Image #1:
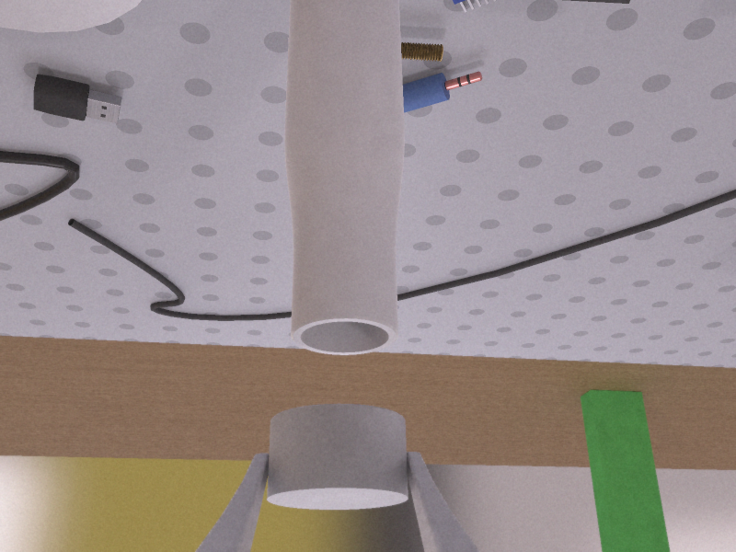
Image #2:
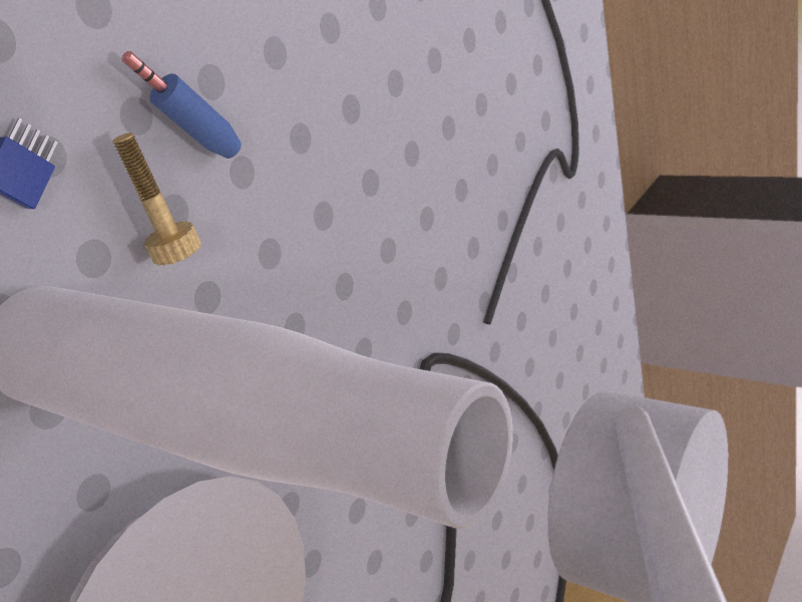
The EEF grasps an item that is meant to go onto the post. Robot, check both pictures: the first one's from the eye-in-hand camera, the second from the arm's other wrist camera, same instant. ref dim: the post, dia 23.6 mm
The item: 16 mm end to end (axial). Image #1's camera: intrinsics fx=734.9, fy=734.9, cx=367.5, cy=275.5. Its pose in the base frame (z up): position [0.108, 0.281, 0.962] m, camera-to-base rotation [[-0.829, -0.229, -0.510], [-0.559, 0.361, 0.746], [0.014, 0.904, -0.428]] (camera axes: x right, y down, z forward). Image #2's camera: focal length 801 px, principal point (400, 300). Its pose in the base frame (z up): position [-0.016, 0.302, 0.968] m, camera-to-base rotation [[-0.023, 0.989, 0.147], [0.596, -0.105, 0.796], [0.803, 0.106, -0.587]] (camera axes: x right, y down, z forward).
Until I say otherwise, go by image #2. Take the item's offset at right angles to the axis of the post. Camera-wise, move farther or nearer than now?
Nearer
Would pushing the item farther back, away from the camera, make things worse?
Yes
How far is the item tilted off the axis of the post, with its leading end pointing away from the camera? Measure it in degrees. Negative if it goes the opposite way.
0
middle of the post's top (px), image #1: (344, 337)
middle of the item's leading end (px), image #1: (338, 421)
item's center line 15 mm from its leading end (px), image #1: (337, 495)
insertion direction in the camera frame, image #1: [-0.01, -0.90, 0.43]
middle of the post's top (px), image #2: (478, 455)
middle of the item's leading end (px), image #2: (589, 484)
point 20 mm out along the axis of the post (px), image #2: (596, 485)
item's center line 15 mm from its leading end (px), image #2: (692, 510)
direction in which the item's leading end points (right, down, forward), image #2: [-0.80, -0.11, 0.59]
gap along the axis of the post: 18 mm
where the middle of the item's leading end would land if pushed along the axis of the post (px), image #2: (483, 457)
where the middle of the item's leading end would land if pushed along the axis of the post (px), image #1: (338, 339)
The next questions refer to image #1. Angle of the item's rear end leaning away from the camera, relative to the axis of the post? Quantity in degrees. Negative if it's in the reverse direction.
0
